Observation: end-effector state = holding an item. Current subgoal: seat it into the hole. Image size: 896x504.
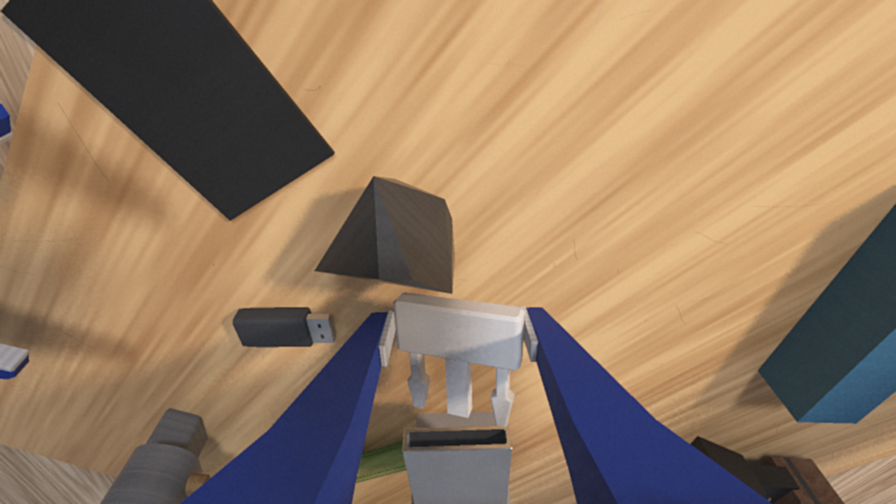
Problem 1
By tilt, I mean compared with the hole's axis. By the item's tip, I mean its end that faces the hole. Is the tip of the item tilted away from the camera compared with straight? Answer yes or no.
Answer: no
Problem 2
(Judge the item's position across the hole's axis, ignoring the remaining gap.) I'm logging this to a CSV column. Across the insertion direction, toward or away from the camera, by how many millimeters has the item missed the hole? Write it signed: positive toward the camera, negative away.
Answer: 1.9
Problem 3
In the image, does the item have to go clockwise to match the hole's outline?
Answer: No.
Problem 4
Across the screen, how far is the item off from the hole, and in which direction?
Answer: 1.7 mm to the right
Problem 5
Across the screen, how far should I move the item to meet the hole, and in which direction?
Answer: 1.7 mm to the left
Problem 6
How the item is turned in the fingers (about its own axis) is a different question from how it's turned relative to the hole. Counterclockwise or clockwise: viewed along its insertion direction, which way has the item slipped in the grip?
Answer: It has slipped clockwise in the grip.
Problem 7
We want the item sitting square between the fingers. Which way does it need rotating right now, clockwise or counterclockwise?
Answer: It needs rotating counterclockwise, by 18.6°.
